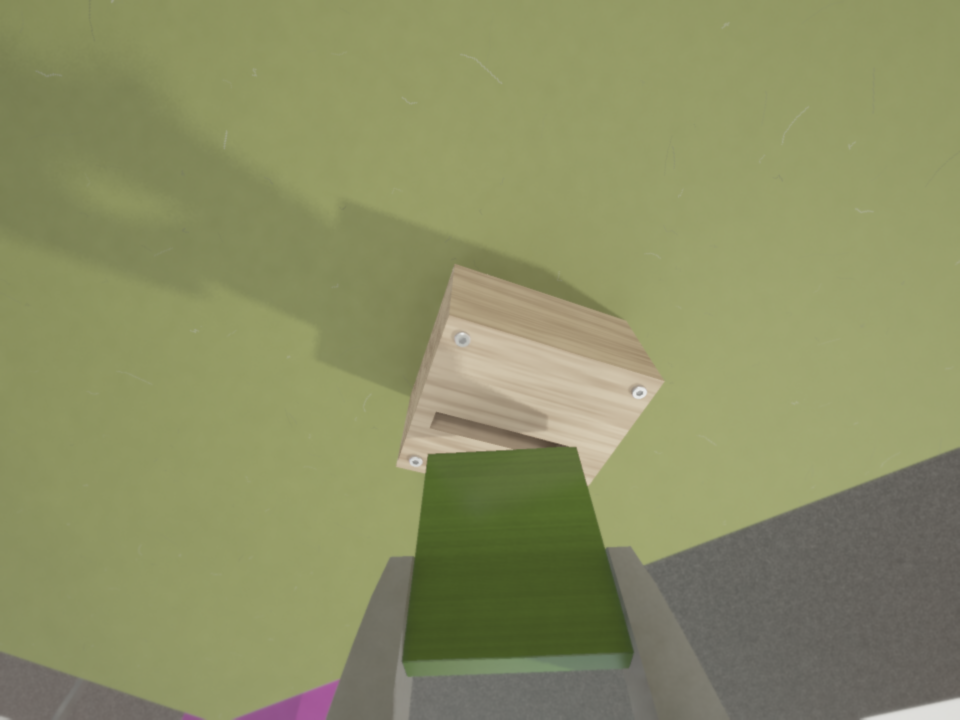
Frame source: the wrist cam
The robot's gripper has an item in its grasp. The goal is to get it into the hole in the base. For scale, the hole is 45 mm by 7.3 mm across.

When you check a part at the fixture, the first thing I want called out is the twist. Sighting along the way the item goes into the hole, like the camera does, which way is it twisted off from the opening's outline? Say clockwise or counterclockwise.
counterclockwise
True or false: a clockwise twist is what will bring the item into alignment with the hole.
True
